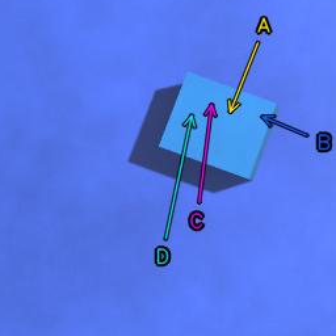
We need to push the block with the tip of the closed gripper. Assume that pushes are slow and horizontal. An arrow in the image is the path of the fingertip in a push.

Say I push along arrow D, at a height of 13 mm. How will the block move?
It slides, and turns clockwise by about 35° (seen from above).

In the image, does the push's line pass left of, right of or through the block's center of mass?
Left of it

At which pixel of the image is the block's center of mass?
[221, 127]

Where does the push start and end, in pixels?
From [165, 239] to [191, 115]
